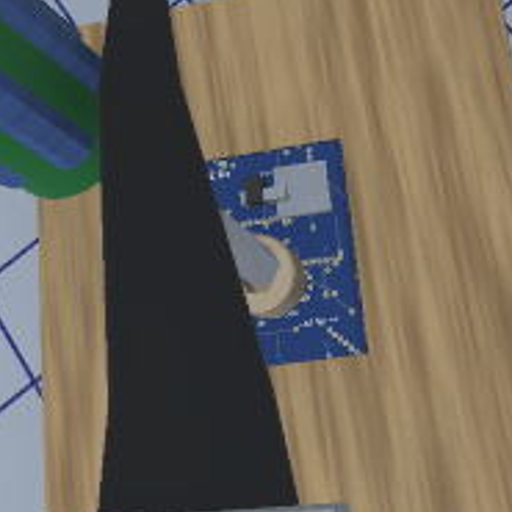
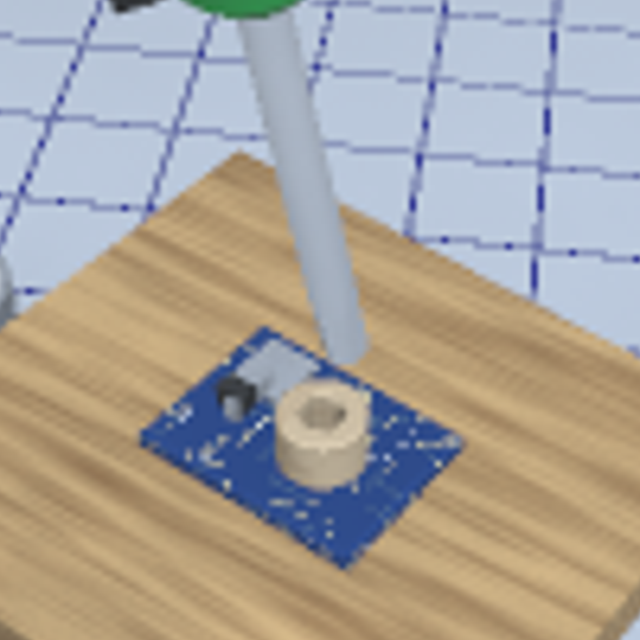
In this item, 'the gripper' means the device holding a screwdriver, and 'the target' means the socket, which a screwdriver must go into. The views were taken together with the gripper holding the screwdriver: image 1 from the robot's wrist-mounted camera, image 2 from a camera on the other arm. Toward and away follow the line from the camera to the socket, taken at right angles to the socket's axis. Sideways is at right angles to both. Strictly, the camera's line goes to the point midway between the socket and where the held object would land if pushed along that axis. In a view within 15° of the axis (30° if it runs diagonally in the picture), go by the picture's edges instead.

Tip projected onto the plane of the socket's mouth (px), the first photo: [278, 276]
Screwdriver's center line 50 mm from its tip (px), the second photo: [280, 80]
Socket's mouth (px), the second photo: [322, 412]
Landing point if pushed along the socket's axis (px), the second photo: [345, 400]
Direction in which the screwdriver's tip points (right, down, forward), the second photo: [0.10, 0.72, 0.69]
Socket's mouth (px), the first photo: [256, 272]
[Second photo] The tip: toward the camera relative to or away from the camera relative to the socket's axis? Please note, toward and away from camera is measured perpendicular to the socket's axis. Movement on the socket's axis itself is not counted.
Away
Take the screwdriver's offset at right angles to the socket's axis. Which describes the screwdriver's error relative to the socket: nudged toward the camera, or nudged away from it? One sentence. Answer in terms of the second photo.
It's nudged away from the camera.
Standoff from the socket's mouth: 10.8 mm
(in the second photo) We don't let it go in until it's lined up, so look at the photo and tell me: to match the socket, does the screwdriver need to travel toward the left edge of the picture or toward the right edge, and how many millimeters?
Toward the left edge, 3.5 mm
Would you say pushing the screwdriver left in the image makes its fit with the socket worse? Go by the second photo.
No
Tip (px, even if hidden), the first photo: [263, 267]
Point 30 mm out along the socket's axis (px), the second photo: [322, 264]
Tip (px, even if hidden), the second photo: [346, 350]
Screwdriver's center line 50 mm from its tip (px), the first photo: [129, 171]
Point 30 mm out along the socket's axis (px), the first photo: [207, 244]
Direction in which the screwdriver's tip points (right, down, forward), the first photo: [0.38, 0.46, 0.80]
